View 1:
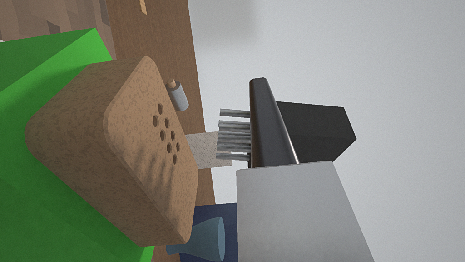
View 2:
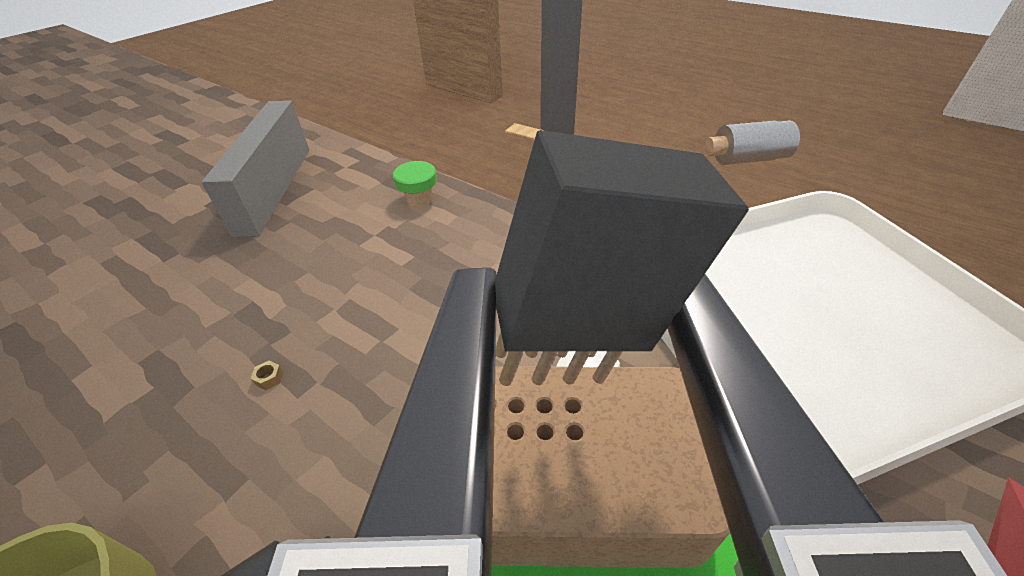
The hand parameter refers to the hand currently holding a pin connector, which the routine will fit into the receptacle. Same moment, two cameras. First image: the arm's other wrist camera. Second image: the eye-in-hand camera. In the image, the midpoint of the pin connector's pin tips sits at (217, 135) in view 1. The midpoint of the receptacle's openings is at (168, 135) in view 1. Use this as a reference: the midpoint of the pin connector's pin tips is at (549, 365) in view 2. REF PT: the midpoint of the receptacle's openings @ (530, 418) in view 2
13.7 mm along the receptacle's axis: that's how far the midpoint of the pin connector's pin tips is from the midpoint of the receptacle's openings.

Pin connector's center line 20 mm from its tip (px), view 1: (283, 140)
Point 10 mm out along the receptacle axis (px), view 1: (202, 132)
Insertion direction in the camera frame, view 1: [-0.99, 0.11, 0.08]
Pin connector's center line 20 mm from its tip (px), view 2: (592, 273)
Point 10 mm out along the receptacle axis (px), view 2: (529, 385)
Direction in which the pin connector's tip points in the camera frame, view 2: [-0.24, 0.71, 0.67]
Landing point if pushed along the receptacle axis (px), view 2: (547, 411)
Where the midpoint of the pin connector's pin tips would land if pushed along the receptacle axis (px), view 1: (172, 140)
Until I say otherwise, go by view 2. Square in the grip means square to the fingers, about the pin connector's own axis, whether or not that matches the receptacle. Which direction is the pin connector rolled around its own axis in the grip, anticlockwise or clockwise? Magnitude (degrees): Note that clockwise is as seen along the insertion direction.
10° anticlockwise
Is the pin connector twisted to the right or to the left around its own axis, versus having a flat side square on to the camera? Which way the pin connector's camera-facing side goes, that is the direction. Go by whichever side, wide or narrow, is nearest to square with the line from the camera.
Right
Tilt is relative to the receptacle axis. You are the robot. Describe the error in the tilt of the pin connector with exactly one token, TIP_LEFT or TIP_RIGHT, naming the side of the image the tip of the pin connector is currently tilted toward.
TIP_LEFT
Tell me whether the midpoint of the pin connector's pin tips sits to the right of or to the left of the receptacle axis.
Right
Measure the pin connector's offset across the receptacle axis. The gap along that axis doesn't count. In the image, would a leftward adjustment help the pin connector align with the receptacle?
Yes
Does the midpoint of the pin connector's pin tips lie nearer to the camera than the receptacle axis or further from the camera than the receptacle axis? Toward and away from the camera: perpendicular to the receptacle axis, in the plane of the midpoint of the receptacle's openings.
Further
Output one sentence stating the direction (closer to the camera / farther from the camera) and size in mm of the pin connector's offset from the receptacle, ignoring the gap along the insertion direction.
The pin connector is 1.3 mm farther from the camera.
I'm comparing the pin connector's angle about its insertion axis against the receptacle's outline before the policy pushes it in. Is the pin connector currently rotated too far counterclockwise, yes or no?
Yes.
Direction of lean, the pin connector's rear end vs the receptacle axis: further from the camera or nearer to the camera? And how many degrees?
1° further
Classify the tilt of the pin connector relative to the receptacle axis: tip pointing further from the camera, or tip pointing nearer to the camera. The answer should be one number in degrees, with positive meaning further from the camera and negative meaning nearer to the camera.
-1
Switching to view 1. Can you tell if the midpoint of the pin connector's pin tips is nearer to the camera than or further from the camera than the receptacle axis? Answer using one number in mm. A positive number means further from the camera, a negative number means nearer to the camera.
+3.0
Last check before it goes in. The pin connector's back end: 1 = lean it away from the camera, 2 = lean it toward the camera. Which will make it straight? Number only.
2
